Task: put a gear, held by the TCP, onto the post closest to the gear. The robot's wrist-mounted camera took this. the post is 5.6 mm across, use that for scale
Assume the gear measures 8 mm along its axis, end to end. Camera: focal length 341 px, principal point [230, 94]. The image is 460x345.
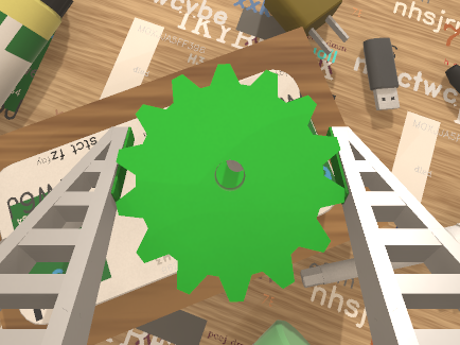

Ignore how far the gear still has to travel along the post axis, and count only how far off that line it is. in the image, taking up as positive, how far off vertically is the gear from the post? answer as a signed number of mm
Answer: -3.1 mm

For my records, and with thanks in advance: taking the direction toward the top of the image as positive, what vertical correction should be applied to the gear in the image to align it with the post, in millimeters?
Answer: +3.1 mm

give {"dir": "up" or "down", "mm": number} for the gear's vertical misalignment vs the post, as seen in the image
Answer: {"dir": "down", "mm": 3.1}

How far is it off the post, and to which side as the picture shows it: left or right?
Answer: 1.9 mm to the left
